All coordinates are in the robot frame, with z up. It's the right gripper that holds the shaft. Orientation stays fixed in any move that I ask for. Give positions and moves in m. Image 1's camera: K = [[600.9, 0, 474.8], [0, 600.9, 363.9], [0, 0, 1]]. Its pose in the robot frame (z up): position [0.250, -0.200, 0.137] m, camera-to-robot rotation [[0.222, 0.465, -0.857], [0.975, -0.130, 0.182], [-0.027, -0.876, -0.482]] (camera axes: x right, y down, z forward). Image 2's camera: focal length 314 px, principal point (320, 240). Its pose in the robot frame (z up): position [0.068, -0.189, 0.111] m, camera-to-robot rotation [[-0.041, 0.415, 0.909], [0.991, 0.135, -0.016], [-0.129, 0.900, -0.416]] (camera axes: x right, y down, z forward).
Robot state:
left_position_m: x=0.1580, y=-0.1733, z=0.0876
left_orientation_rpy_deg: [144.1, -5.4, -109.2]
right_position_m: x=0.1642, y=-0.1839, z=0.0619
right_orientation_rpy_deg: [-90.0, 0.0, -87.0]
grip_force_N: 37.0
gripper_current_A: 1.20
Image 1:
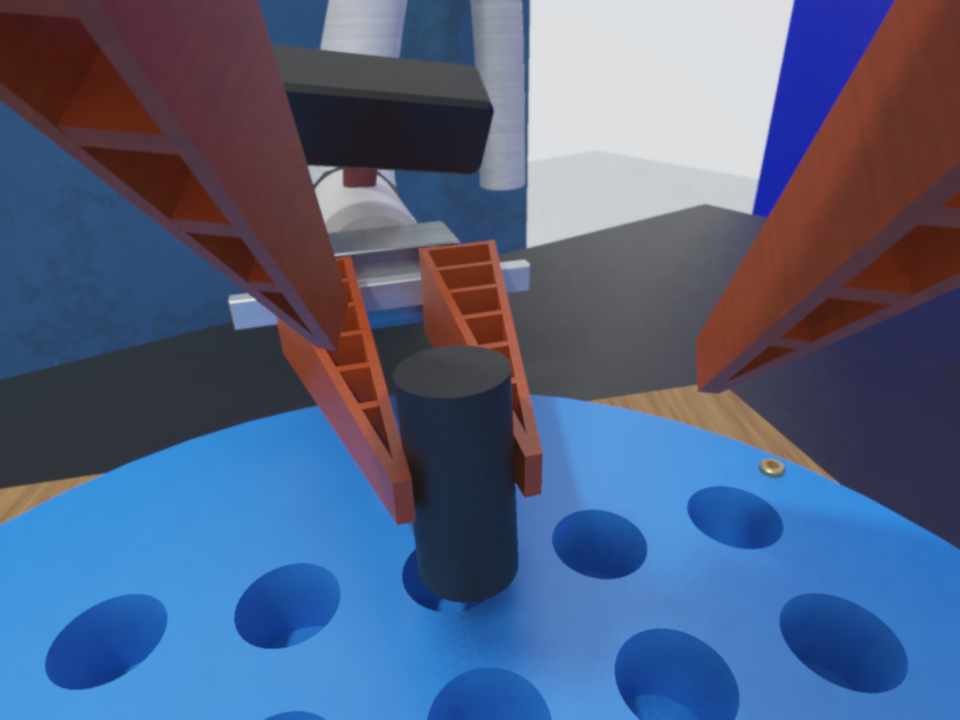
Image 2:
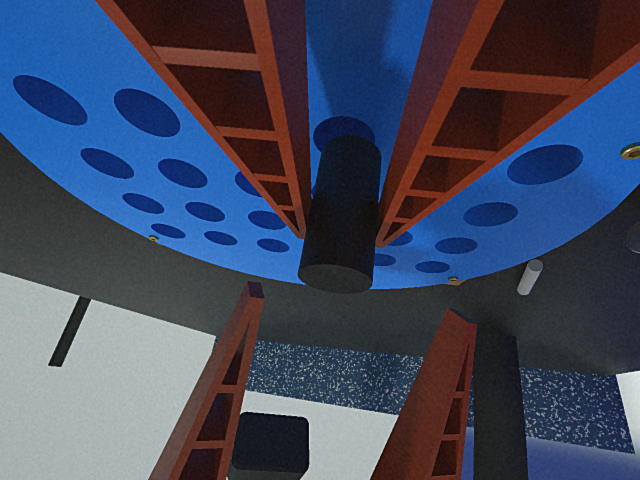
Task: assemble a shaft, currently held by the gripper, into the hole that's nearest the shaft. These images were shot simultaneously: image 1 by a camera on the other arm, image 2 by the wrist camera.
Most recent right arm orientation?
[-90.0, 0.0, -87.0]
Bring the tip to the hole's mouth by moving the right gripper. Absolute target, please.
x=0.1609, y=-0.1874, z=0.0569
